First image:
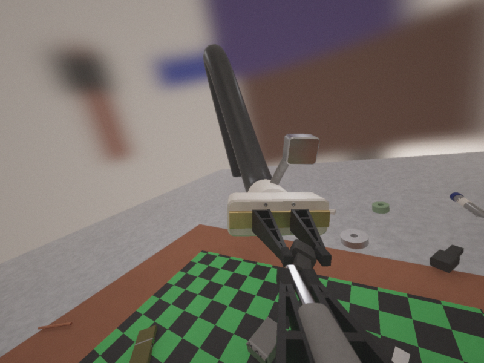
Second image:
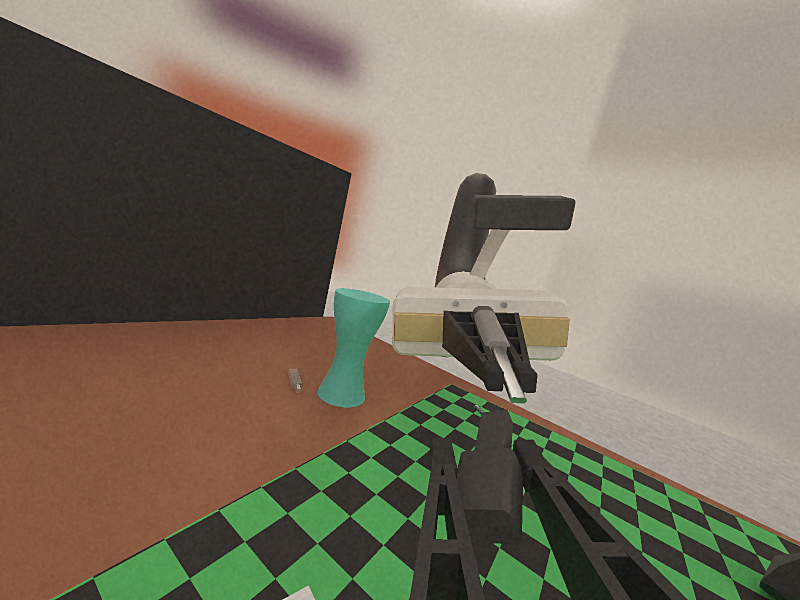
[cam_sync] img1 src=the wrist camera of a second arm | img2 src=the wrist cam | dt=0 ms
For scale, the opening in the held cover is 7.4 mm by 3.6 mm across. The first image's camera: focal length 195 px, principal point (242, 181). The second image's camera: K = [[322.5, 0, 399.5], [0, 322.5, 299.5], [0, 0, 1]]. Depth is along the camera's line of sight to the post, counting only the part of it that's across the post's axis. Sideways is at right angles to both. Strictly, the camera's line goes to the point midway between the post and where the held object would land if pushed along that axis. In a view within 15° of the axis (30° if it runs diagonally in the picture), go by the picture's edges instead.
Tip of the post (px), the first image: (290, 267)
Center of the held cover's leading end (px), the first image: (302, 274)
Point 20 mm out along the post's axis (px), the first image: (284, 254)
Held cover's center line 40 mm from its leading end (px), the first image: (302, 252)
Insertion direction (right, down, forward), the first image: [-0.02, 0.03, -1.00]
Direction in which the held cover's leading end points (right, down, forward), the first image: [-0.30, 0.02, -0.96]
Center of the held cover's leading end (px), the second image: (497, 417)
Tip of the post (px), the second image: (518, 400)
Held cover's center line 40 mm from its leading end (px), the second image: (485, 505)
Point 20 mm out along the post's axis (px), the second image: (533, 437)
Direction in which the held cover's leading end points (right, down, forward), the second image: [0.35, -0.35, 0.87]
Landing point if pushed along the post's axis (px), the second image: (495, 411)
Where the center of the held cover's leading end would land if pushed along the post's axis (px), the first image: (303, 277)

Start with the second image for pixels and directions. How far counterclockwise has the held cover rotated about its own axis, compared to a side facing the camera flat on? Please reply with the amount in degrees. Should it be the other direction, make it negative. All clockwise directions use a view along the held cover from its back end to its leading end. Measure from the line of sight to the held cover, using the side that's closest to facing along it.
+25.4

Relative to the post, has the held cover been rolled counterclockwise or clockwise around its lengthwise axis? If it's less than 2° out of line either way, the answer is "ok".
Counterclockwise

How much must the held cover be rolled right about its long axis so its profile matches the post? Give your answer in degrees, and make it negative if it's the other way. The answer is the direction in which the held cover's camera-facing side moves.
+25.6

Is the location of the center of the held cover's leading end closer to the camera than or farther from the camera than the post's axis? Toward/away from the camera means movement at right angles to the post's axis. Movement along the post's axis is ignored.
Farther

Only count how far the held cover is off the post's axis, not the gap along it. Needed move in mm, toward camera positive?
2.7 mm

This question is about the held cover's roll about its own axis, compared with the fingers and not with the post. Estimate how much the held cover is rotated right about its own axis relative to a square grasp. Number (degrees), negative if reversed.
-26.4

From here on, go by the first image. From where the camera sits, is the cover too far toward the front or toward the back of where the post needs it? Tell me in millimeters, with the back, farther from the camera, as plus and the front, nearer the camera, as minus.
+9.7 mm

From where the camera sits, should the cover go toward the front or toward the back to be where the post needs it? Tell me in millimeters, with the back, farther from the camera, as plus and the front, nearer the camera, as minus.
-9.7 mm
